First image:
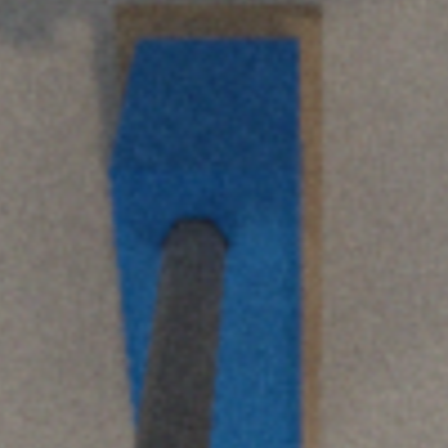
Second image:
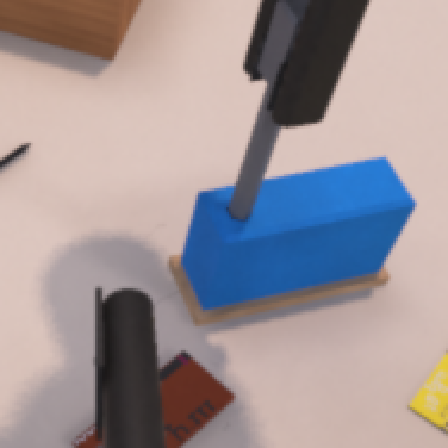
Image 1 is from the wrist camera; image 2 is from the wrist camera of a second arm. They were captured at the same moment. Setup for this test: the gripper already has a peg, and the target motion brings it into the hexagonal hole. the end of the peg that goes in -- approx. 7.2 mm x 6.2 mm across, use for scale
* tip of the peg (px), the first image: (195, 246)
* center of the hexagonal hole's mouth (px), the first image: (195, 245)
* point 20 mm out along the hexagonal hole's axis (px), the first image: (183, 346)
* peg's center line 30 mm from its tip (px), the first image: (176, 409)
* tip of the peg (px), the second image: (239, 211)
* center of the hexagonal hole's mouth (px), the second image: (239, 211)
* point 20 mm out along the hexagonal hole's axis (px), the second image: (253, 165)
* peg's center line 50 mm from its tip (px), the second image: (281, 83)
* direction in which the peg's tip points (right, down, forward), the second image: [-0.07, 0.57, 0.82]
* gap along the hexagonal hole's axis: 0 mm
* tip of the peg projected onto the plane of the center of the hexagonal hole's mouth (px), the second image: (239, 211)
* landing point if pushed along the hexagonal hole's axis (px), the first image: (195, 246)
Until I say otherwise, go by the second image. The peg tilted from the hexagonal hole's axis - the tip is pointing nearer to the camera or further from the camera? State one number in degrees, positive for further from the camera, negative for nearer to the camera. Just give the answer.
0
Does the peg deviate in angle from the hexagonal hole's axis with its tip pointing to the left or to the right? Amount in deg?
0 degrees
